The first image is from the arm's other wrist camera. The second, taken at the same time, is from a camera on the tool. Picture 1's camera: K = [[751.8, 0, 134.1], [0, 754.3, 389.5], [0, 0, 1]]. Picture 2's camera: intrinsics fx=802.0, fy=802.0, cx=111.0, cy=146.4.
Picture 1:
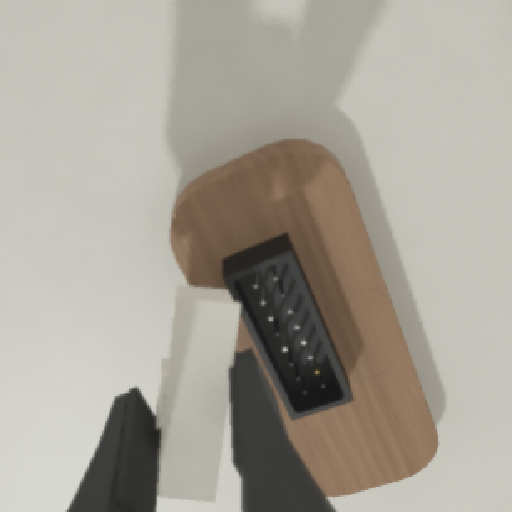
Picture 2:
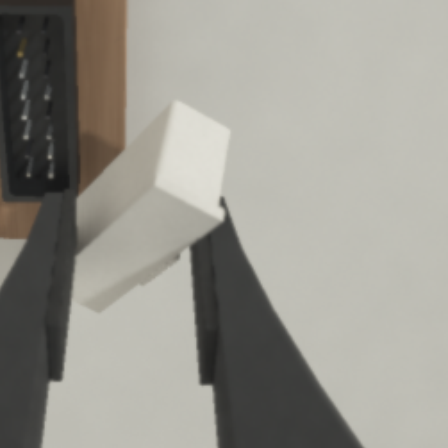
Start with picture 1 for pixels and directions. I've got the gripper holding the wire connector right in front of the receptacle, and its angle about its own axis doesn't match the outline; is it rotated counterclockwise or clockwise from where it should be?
It's rotated 31° clockwise from where it should be.
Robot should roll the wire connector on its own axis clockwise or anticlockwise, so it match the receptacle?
anticlockwise
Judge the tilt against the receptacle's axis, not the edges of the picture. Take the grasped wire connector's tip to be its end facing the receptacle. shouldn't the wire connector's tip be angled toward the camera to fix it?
yes
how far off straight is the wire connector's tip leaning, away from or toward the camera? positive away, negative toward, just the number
+19°
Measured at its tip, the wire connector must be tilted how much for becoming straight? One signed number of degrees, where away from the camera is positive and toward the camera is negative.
-19°
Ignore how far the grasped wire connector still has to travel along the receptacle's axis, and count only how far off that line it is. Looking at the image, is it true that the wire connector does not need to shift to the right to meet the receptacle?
No
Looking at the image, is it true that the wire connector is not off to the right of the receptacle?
Yes
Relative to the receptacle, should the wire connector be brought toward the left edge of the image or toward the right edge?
It should be brought toward the right edge.
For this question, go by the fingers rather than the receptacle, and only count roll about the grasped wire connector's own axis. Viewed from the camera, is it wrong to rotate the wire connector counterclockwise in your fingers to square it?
No
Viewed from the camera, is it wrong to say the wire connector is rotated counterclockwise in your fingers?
Yes
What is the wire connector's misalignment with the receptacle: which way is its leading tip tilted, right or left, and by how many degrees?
Left, 5 degrees
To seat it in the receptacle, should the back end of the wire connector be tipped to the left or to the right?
left
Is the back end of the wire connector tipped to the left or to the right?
right
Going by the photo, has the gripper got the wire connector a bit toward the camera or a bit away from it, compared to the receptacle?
A bit away from the camera, 0.6 mm.
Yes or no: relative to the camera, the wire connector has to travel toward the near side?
Yes
